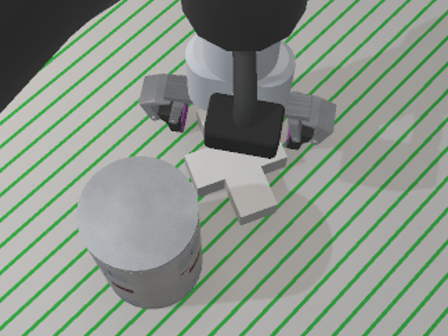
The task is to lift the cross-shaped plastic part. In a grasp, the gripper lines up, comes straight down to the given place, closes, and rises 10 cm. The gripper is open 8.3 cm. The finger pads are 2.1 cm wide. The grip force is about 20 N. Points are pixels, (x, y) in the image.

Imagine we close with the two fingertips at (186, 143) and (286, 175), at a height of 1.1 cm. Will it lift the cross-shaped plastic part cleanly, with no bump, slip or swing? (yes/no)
yes
